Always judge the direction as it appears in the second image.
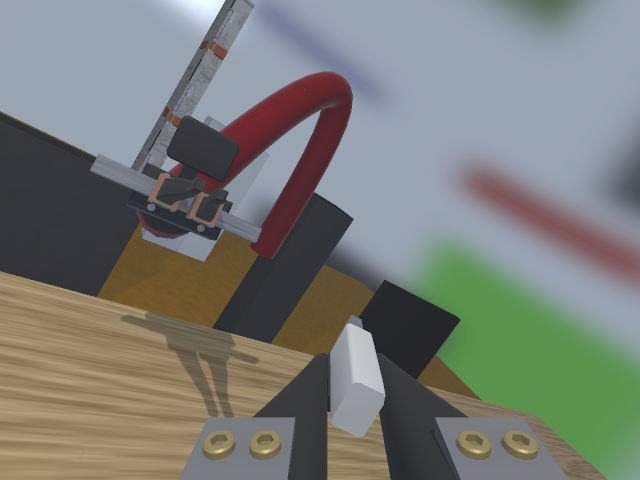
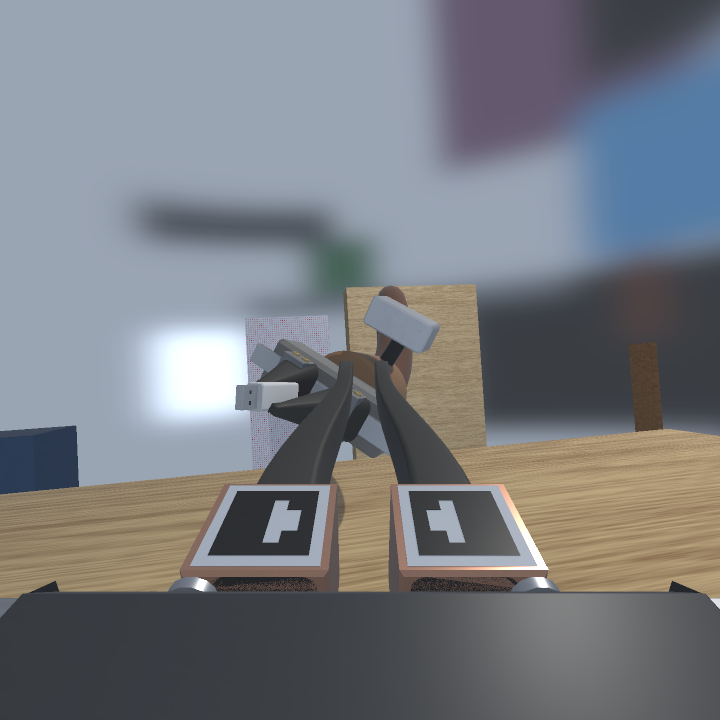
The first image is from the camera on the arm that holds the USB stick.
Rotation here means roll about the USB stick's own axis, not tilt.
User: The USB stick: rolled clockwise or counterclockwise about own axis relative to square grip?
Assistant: Counterclockwise
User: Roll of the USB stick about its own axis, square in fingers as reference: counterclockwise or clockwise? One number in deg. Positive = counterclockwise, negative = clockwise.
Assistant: 27.6
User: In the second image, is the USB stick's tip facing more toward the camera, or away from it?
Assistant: Toward
